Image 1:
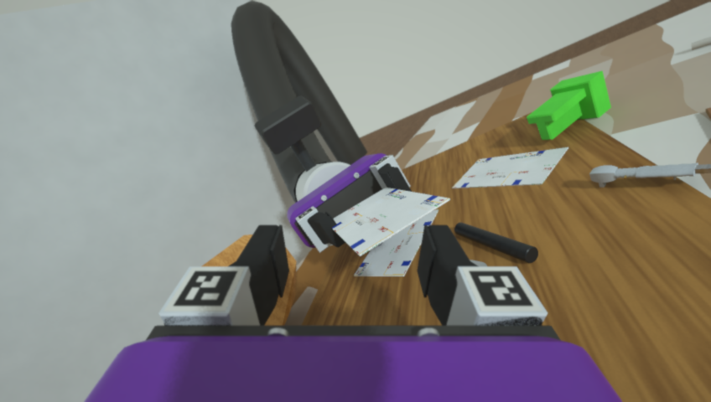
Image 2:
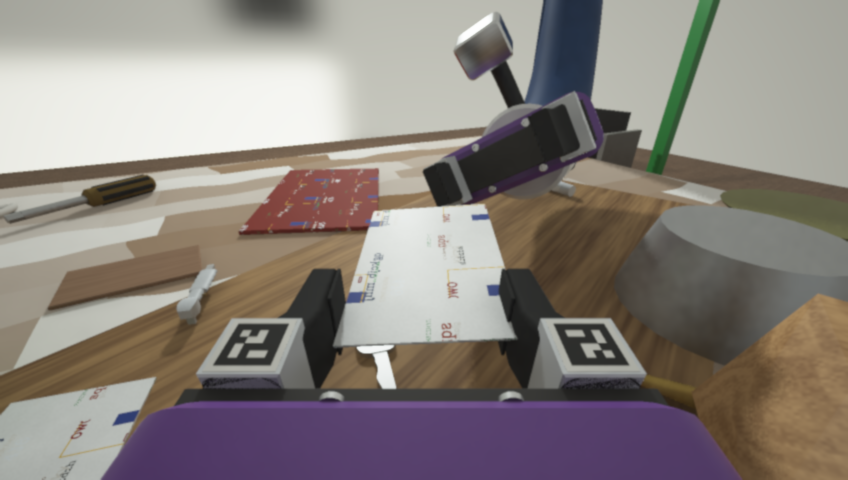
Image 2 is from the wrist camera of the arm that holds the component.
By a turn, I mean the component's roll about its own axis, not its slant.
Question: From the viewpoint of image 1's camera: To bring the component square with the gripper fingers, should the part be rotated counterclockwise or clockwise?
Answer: counterclockwise

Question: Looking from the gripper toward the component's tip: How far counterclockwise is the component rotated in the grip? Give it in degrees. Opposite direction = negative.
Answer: 5

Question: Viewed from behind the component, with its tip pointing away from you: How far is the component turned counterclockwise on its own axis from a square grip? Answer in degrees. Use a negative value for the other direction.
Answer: 5
